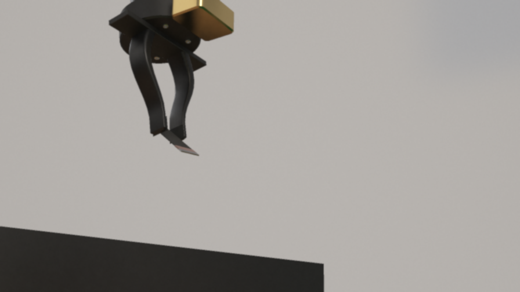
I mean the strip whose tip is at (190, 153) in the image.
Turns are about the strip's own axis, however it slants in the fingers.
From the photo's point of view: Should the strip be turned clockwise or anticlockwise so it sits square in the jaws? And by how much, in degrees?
7° clockwise
